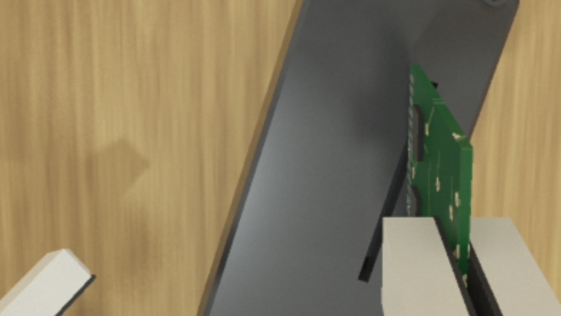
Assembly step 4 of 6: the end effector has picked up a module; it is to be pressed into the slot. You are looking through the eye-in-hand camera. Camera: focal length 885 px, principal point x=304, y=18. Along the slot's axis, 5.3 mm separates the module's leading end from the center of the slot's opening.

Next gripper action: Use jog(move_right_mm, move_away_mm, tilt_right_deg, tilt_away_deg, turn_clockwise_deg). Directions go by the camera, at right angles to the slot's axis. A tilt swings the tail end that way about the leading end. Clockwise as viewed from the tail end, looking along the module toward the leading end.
jog(-3.2, 3.1, -1, -1, 18)
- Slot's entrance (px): x=397, y=183
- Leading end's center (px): x=411, y=173
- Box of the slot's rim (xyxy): [357, 80, 438, 282]
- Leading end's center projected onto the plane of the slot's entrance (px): x=408, y=162
